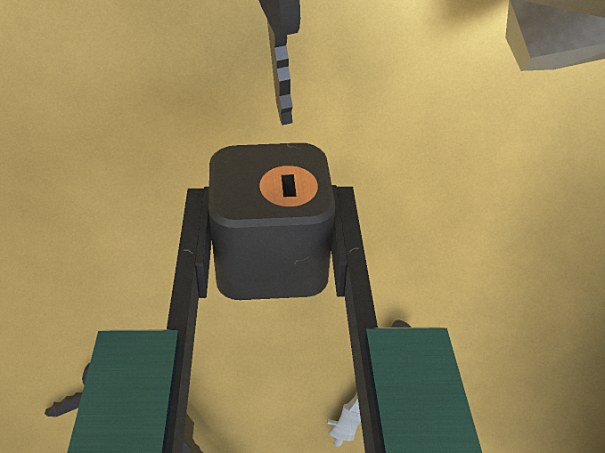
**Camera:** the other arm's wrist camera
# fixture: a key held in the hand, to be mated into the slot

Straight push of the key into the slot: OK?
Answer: Not yet. Tilt the key's tail end 5 degrees right and 2 degrees towards the camera, pivoting on its tip. Turn it 9 degrees clockwise, as seen from its tail end. Shift the key 1 mm right and 7 mm towards the camera. Then slide it straight in.
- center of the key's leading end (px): [286, 121]
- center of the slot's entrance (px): [288, 185]
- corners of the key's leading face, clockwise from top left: [279, 120], [290, 118], [292, 123], [282, 125]
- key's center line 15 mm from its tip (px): [279, 58]
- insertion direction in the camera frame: [0.01, 0.73, 0.68]
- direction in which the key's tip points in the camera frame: [0.11, 0.76, 0.64]
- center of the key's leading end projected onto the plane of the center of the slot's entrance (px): [285, 163]
